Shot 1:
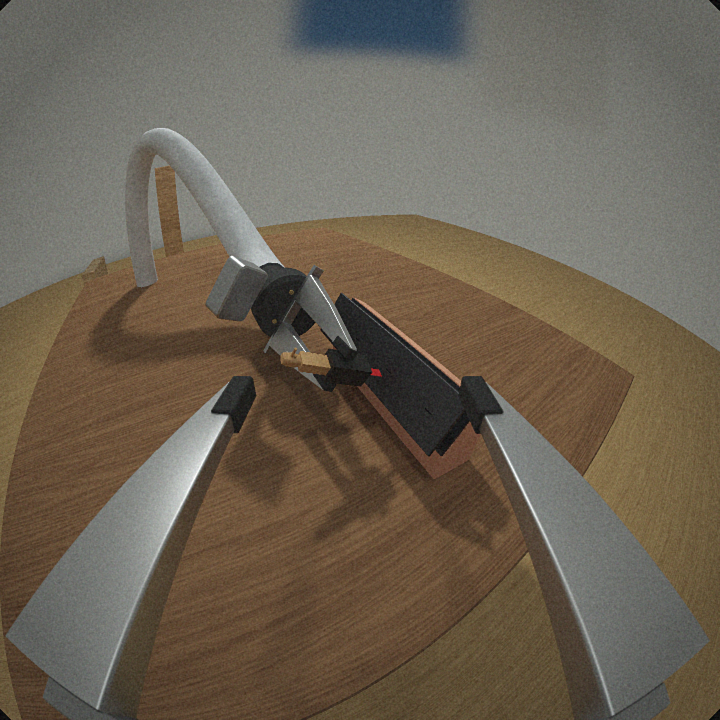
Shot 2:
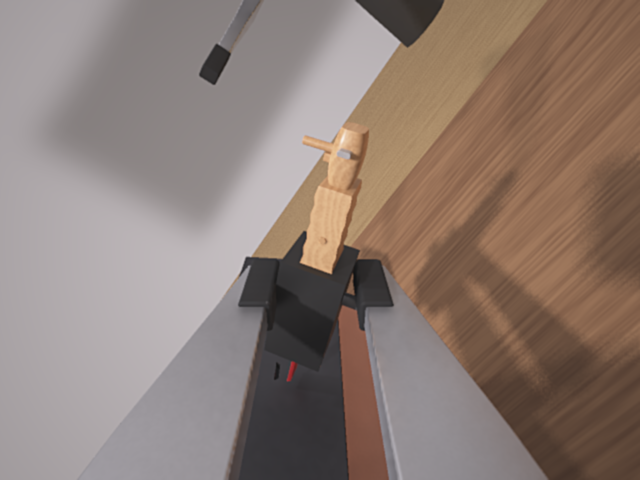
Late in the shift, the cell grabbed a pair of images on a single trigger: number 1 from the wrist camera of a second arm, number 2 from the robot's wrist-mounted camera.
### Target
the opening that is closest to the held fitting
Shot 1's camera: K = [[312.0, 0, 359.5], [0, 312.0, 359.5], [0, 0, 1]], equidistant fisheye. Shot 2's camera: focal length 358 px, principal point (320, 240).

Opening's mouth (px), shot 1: (388, 371)
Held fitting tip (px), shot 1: (380, 373)
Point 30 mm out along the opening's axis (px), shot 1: (361, 363)
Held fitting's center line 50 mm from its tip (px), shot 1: (327, 365)
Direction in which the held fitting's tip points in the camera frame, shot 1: [0.81, 0.14, 0.56]
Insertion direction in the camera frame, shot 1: [0.72, 0.23, 0.65]
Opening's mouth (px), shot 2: (277, 370)
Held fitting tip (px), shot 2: (292, 373)
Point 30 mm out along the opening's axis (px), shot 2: (278, 305)
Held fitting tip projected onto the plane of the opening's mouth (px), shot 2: (292, 379)
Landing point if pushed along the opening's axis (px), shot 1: (382, 374)
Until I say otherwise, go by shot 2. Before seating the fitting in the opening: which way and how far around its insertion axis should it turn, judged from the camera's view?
counterclockwise 17°
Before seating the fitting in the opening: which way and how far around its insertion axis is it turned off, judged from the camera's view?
clockwise 17°
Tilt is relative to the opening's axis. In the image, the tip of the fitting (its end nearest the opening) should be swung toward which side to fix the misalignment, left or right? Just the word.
right
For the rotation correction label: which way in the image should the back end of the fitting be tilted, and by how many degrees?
Left, 8°
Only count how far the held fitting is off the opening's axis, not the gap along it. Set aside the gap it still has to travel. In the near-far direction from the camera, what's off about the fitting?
It's too near the camera.
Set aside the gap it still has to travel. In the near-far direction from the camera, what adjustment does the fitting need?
Move it farther from the camera.
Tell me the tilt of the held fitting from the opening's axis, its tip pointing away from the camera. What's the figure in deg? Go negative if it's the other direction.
4
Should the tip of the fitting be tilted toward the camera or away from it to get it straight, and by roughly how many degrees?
Toward the camera, 4°
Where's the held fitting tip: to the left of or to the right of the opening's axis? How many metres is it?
Right, 0.0053 m
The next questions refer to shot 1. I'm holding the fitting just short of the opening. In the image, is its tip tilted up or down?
Up
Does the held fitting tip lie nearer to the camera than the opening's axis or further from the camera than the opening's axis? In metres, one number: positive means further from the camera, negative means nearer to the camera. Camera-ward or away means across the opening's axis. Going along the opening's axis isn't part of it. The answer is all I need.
0.0053
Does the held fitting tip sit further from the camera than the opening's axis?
Yes
